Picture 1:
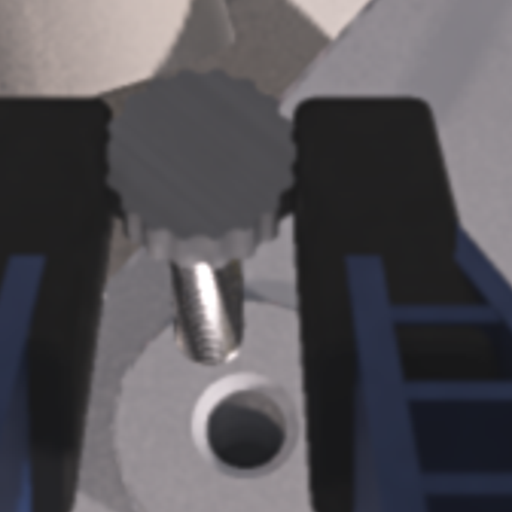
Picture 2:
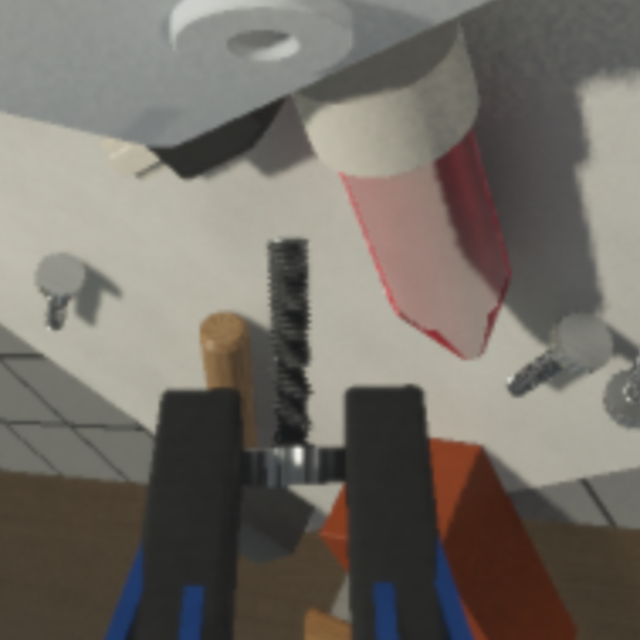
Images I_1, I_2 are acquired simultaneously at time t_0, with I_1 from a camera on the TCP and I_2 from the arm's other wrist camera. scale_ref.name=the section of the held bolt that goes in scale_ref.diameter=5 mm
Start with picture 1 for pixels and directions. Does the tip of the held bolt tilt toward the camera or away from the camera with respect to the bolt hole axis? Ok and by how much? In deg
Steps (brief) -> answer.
If it were straight, the held bolt would be seen about 18° from end-on
It's seen about 24° from end-on
Its rear end leans 24 - 18 = 6° away from the camera, so its tip points toward the camera
Answer: Toward, 6°

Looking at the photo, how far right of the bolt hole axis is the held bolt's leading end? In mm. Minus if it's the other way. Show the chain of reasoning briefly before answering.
Tip at [209, 335], bolt hole at [246, 425]
Gap along the axis ≈ 23.6 mm
Pushed straight in, it lands at [212, 429]
Its miss has a component of 33.1 px left
Scale that way ≈ 12.66 px/mm
Offset = 33.1 / 12.66 = 2.6 mm
Answer: -2.6

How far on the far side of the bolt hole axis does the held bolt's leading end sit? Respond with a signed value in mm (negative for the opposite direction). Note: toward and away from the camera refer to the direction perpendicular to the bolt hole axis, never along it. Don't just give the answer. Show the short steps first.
Picture 1: tip at [209, 335], bolt hole at [246, 425]
Picture 2: tip at [287, 240], bolt hole at [263, 45]
Let g be the gap along the axis, d the offset away from picture 1's camera, and s the offset to the right in picture 1
s ≈ -2.6 mm
In picture 1 it looks 6.2 mm out along the axis: 0.28 g + 0.96 d + 0.02 s = 6.2
In picture 2 it looks 21.5 mm out along the axis: 0.92 g + 0.4 d + 0.03 s = 21.5
Solving: g = 23.6 mm, d = -0.4 mm
Answer: -0.4

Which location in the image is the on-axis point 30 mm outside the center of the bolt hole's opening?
[247, 301]

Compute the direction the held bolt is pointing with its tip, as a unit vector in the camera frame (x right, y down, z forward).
[0.01, 0.55, 0.84]

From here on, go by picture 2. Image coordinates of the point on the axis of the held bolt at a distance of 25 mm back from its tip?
[293, 462]

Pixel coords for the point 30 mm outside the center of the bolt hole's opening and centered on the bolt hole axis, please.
[265, 296]

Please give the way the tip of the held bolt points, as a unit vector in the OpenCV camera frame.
[-0.03, -1.00, 0.08]

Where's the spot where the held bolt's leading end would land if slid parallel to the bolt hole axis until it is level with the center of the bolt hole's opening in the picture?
[285, 44]
